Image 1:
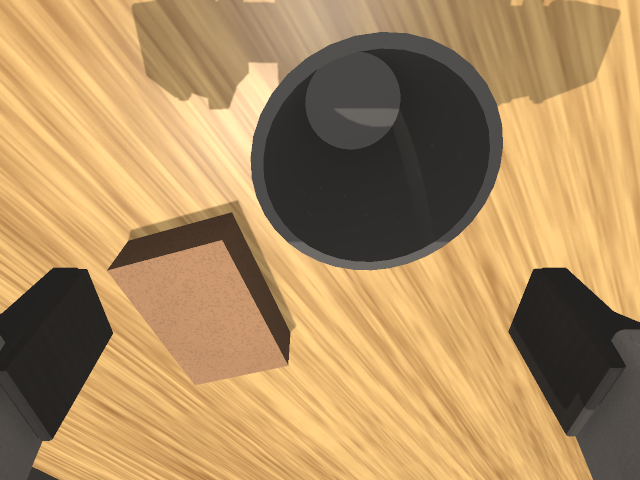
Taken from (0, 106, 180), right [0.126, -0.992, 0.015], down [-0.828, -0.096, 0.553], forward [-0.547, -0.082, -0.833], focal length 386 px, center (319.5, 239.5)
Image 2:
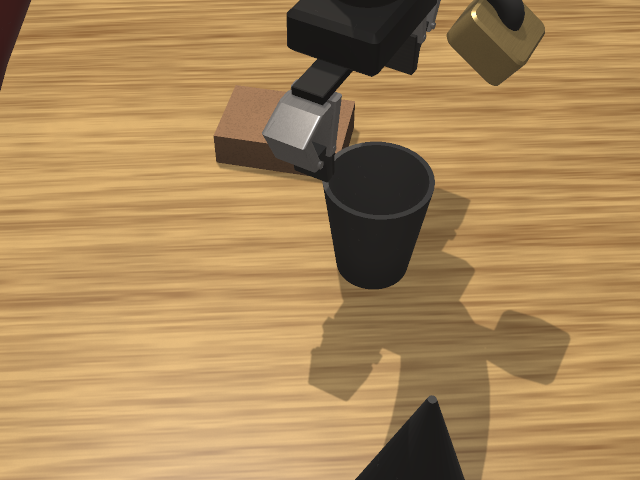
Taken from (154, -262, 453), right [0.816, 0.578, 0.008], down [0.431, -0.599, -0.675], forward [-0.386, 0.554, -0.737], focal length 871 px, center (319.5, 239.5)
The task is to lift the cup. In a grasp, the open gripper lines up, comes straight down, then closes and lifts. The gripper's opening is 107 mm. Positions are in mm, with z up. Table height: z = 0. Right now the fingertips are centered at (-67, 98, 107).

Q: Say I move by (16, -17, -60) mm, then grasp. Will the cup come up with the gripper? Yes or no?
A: Yes

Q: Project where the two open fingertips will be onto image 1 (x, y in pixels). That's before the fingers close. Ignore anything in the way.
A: (218, 160) and (508, 161)

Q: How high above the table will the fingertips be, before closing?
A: 46 mm
